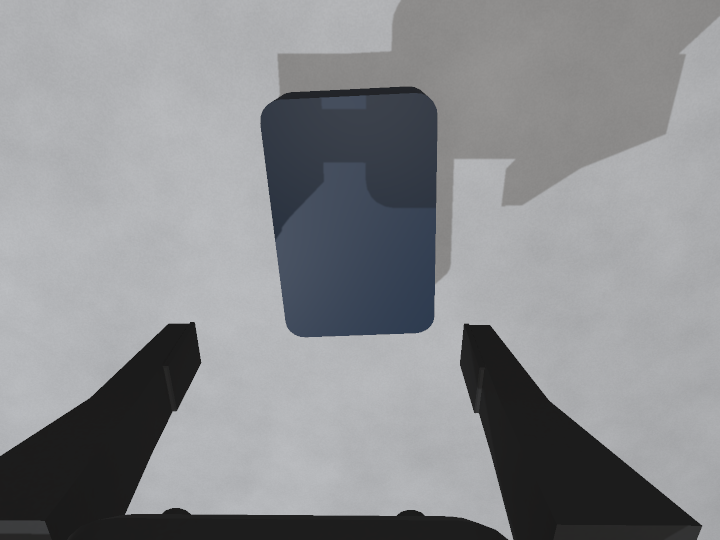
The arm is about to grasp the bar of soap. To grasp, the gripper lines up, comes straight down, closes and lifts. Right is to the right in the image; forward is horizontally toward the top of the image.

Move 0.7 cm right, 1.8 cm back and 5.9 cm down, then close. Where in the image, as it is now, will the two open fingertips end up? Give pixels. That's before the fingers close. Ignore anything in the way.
[264, 301] and [450, 302]

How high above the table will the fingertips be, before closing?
0.9 cm

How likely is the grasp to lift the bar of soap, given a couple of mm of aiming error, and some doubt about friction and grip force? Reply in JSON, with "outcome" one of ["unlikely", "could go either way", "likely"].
{"outcome": "likely"}

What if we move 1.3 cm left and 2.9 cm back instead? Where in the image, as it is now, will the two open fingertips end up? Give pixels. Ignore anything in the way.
[169, 418] and [412, 419]

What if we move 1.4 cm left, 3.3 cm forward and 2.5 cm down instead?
[165, 212] and [412, 212]

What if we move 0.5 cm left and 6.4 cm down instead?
[233, 258] and [422, 258]

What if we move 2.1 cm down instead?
[217, 308] and [450, 309]

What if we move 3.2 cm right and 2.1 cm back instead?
[308, 399] and [557, 400]

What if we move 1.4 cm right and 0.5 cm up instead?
[242, 352] and [514, 354]

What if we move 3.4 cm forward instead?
[181, 237] and [472, 238]
